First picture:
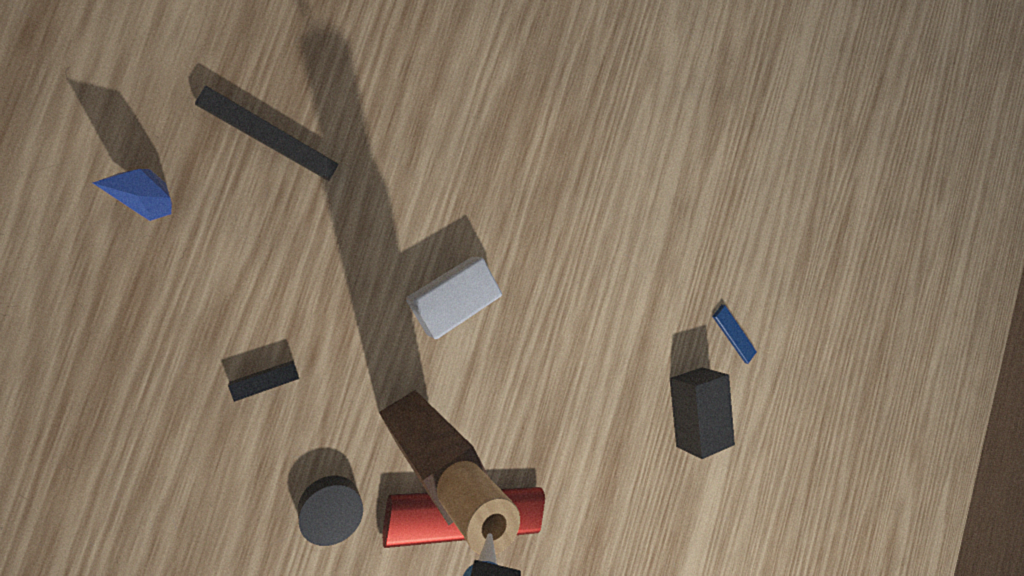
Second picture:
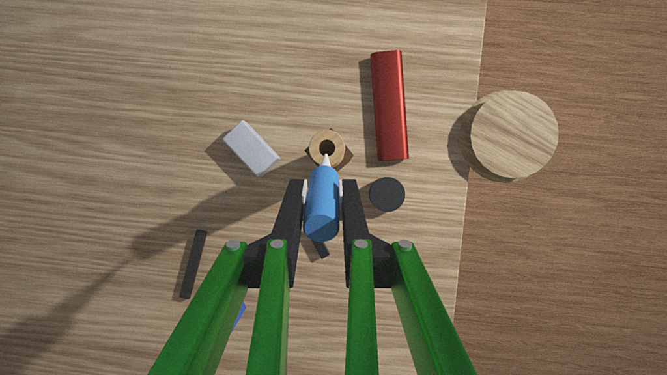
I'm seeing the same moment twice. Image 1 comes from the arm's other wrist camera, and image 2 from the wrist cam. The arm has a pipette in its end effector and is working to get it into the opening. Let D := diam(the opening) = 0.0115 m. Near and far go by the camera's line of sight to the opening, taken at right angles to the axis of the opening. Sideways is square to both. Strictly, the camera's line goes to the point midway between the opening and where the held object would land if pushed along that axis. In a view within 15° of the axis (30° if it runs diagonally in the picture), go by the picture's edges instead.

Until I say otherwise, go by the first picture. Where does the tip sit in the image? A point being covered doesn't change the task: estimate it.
(489, 535)
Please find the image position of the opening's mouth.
(494, 527)
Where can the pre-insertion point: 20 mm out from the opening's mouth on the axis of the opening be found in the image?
(515, 553)
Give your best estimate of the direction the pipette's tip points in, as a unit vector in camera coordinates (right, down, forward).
[0.01, 0.02, 1.00]
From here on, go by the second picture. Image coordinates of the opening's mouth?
(326, 147)
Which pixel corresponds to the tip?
(326, 155)
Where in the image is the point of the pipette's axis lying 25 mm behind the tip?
(324, 171)
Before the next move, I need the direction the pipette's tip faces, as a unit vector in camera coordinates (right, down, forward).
[0.01, -0.47, 0.89]
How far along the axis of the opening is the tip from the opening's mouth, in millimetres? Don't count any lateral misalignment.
7.6 mm
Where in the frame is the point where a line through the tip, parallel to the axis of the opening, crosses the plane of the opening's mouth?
(326, 156)
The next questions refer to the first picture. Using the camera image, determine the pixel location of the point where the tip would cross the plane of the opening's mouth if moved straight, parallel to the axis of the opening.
(482, 526)
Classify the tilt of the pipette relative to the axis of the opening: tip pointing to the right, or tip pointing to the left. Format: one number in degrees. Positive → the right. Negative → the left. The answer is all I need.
17.8
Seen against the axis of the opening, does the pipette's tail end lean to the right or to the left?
left
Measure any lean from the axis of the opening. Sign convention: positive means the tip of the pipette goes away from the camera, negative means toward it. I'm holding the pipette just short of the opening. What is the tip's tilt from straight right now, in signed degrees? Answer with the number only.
19.5
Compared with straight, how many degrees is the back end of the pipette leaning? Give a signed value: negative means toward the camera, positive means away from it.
-19.5°
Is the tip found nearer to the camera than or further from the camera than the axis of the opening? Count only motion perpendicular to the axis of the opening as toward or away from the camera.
nearer
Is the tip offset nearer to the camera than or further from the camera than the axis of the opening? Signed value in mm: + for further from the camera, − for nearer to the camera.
-4.1
